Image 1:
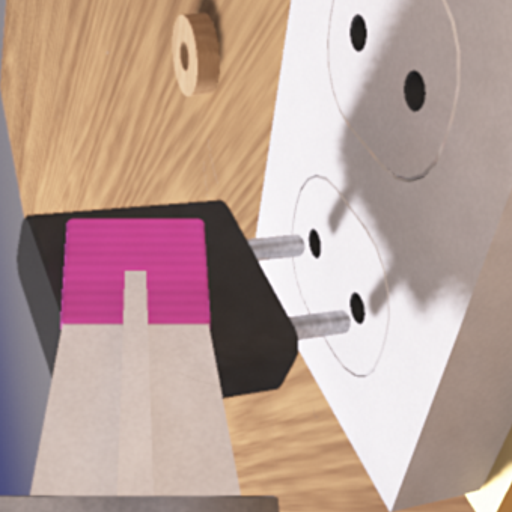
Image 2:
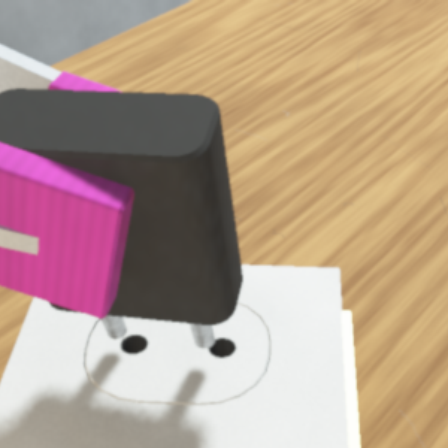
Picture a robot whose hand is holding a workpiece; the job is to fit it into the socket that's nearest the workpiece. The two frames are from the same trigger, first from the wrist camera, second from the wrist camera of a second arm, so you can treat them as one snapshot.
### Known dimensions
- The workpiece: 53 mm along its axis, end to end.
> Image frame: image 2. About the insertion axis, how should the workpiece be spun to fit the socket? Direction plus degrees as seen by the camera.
CCW 8°

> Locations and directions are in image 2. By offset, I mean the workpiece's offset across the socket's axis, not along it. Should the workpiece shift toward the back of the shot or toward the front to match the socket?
Toward the back

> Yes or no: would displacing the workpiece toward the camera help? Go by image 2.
No

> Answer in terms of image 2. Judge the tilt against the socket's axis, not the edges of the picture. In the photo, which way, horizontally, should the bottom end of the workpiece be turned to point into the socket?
Left

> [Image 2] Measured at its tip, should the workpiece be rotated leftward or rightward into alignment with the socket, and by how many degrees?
Leftward, 6°

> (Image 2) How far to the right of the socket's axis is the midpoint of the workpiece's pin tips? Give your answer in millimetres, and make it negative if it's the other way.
-3.4

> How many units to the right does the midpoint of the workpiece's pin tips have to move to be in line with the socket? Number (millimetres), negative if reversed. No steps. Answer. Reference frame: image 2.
3.4

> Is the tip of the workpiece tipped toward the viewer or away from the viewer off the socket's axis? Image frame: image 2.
Away

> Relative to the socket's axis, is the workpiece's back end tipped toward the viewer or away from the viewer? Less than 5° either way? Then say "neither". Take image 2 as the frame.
Toward

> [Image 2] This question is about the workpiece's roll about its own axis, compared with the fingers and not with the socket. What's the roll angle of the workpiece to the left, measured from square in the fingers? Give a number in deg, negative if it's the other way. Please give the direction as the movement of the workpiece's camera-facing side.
1
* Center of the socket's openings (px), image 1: x=335, y=274
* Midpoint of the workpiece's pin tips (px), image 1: x=322, y=282
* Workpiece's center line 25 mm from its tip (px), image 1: x=199, y=296
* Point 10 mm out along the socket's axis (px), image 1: x=286, y=283
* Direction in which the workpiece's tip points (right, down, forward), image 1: [0.93, -0.10, 0.36]
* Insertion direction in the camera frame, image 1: [0.96, -0.16, 0.21]
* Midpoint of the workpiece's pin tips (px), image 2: x=160, y=336
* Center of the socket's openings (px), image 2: x=178, y=346
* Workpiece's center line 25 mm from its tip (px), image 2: x=133, y=253
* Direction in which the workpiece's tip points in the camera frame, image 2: [0.10, 0.57, 0.82]
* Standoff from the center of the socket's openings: 4.4 mm
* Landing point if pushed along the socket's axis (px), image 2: x=162, y=351
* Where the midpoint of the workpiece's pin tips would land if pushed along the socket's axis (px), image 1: x=343, y=278

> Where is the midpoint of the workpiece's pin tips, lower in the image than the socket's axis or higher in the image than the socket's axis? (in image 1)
Lower

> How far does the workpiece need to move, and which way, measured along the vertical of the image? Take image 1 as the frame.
0.9 mm toward the top
